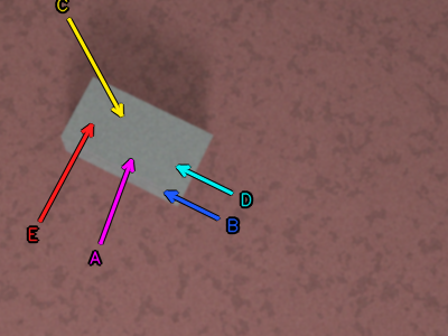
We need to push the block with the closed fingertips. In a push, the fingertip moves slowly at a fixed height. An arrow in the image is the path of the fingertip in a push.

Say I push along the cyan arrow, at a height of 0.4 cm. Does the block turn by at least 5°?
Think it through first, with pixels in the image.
The push goes from (231, 193) to (178, 167).
In the image, it goes mostly left.
The center of mass is at (136, 143). Projected to the push's height, it's at (136, 148).
The push's line passes through the center of mass.
Pushing left, through the center of mass, slides it with almost no turn.
Answer: No
